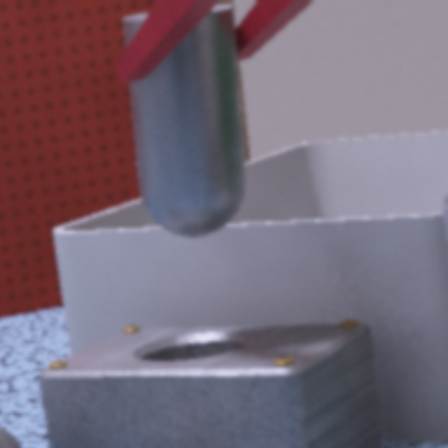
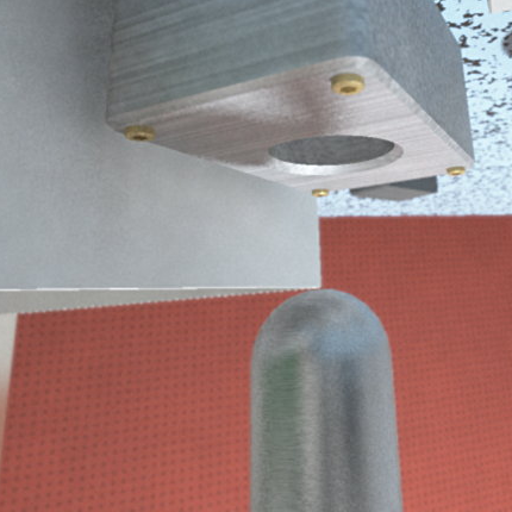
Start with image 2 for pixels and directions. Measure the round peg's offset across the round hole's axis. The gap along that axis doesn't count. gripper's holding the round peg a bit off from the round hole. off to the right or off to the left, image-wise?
to the left
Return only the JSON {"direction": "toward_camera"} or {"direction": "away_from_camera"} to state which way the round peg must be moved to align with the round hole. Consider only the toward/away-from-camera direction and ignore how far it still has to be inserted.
{"direction": "away_from_camera"}
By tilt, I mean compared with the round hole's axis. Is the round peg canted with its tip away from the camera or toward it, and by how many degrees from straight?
Tip away from the camera, 3°
